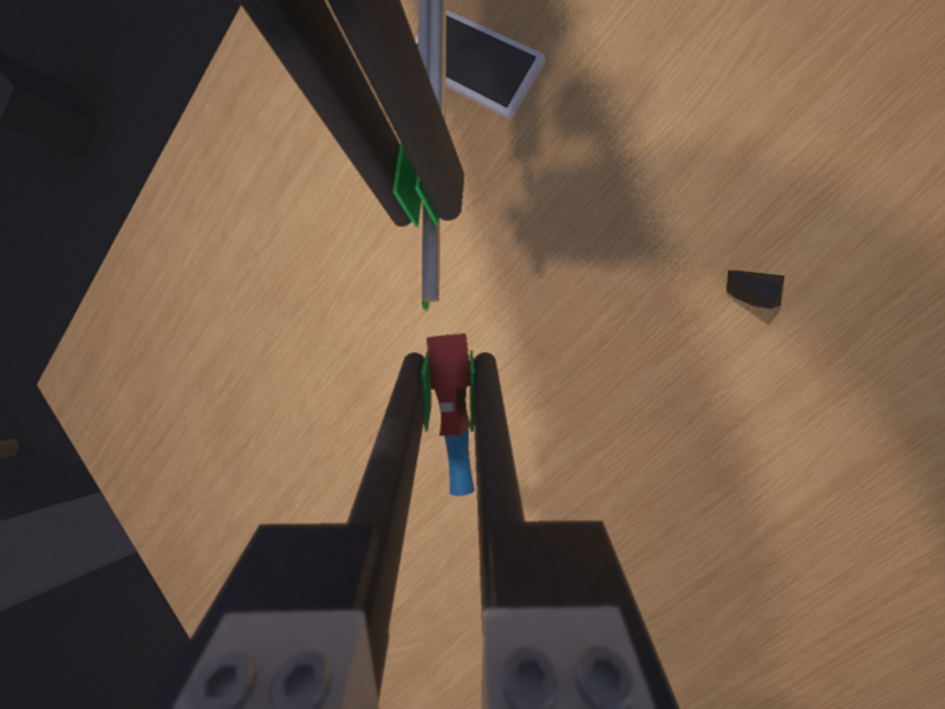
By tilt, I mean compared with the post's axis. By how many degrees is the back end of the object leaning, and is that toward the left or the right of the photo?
6°, toward the right.
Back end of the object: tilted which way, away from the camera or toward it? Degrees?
Away from the camera, 6°
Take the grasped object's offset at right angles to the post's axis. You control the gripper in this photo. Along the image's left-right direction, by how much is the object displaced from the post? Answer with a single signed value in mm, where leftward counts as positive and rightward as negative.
-5 mm
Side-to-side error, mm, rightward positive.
5 mm
